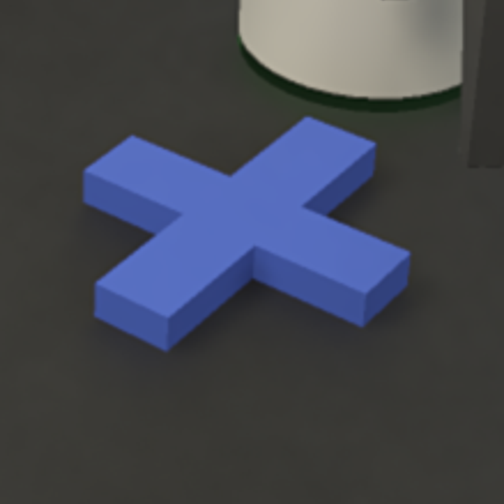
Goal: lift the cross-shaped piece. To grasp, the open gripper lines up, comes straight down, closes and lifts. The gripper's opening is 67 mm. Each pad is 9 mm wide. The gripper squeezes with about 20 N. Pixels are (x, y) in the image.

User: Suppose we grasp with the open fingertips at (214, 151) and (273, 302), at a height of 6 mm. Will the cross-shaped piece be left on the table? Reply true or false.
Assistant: false
